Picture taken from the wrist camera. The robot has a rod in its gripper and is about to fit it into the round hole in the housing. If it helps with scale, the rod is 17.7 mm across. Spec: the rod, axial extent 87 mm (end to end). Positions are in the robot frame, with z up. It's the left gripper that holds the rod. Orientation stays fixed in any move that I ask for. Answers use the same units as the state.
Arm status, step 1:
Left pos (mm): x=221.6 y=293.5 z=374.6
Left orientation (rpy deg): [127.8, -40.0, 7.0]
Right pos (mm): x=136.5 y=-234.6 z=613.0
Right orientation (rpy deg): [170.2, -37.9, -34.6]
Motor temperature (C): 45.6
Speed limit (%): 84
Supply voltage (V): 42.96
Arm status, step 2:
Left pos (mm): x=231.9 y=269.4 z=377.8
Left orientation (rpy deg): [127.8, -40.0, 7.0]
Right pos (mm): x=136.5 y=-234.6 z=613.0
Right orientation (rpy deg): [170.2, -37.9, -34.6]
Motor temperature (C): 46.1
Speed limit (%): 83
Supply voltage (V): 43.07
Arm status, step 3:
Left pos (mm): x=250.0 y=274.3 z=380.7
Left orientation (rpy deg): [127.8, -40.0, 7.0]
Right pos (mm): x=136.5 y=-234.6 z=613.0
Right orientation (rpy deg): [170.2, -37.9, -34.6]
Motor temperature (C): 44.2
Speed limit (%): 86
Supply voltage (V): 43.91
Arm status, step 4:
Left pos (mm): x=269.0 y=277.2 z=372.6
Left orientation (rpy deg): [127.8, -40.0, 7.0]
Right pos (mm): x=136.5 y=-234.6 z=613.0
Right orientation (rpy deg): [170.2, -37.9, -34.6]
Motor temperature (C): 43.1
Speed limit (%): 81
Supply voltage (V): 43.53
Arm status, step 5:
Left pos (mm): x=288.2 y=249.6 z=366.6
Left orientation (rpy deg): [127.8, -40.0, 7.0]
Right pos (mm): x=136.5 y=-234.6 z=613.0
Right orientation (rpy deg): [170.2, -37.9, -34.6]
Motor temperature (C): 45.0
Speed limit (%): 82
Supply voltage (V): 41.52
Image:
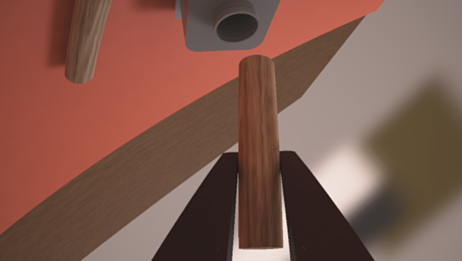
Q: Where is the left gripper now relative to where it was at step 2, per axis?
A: x=56.3 y=-19.8 z=-11.2
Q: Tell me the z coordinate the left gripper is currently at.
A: 366.6 mm
